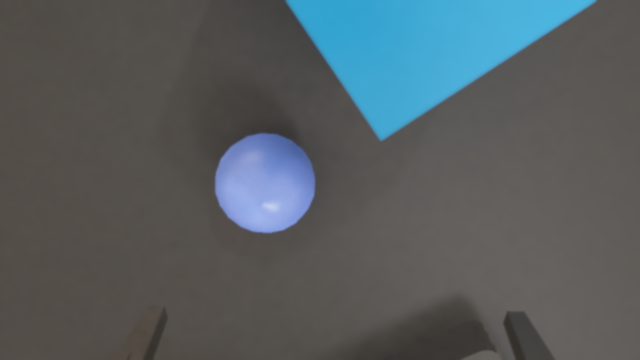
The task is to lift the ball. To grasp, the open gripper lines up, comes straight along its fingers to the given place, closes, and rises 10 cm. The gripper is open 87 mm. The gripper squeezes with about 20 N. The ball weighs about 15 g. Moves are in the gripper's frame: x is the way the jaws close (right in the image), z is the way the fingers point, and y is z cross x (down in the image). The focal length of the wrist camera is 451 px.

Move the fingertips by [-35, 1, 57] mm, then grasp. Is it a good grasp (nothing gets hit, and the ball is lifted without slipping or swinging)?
Yes.

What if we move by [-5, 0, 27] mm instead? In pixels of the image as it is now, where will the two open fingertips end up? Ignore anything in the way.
[177, 241] and [462, 244]
